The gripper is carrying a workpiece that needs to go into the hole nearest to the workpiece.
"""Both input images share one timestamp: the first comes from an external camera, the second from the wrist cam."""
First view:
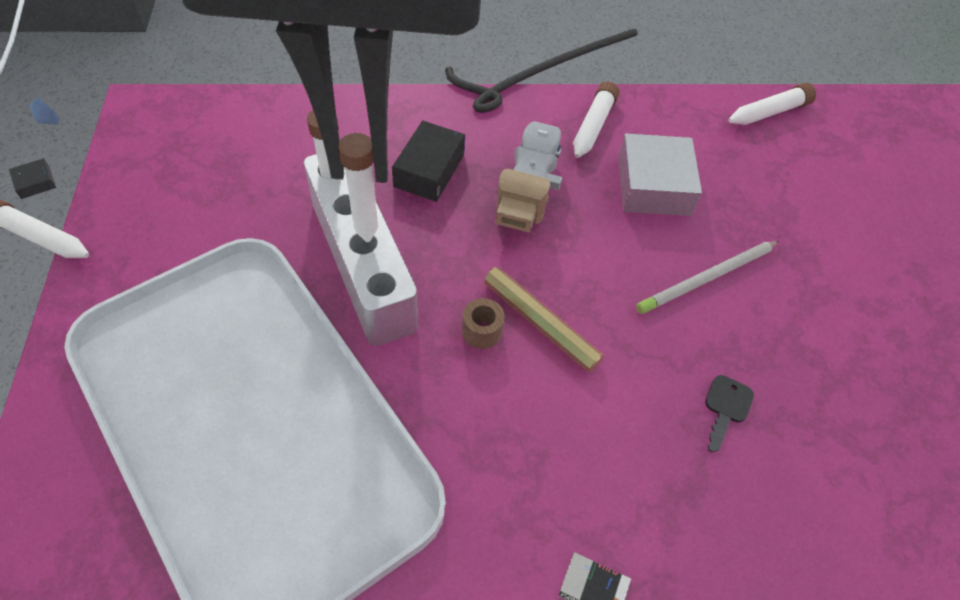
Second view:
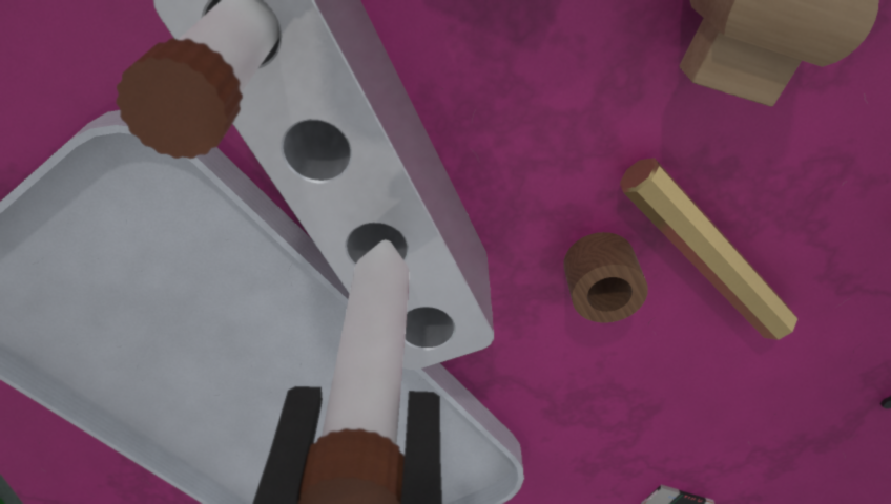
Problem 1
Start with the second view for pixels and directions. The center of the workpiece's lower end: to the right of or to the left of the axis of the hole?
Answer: Right
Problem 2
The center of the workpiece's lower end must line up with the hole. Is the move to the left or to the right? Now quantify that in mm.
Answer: Left, 2.3 mm
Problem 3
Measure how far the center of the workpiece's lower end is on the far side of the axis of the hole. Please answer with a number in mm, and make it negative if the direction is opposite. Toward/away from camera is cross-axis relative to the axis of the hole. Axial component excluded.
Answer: -2.3
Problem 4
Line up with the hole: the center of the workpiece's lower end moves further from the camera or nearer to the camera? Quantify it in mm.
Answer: Further, 2.3 mm
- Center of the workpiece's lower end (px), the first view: (367, 239)
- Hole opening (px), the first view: (363, 242)
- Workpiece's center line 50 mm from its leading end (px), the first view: (360, 184)
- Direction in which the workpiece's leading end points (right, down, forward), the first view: [-0.05, 0.54, 0.84]
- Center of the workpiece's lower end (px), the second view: (385, 245)
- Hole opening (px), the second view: (376, 249)
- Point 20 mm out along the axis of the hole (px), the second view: (369, 294)
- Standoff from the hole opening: 0.8 mm
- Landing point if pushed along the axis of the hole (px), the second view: (386, 243)
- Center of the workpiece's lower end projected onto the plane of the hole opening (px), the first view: (367, 240)
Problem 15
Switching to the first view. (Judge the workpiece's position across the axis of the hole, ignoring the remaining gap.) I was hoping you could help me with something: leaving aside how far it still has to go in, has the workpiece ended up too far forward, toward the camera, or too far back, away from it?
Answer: back
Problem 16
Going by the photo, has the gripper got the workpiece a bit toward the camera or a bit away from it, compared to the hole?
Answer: A bit away from the camera, 1.3 mm.
